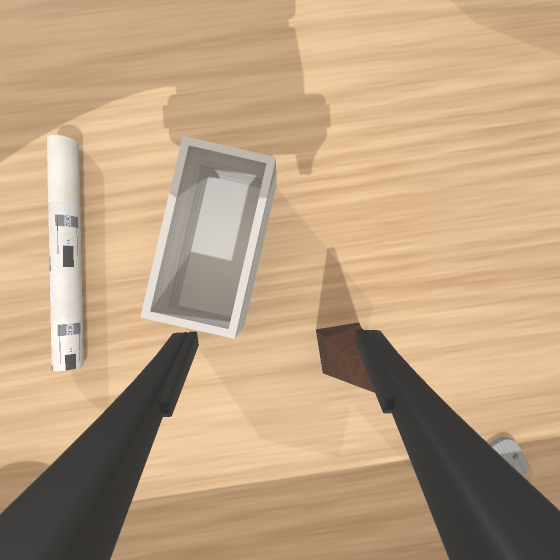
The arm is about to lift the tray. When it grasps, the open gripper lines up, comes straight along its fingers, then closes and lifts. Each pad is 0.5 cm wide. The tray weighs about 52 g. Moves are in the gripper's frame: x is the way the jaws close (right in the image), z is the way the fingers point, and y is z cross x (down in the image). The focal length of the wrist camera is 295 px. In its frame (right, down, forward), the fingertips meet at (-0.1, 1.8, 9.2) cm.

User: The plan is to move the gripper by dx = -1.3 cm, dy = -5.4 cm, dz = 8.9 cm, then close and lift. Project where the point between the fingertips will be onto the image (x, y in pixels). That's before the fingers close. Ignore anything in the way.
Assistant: (248, 147)

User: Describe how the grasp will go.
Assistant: A finger hits the tray on the way in.
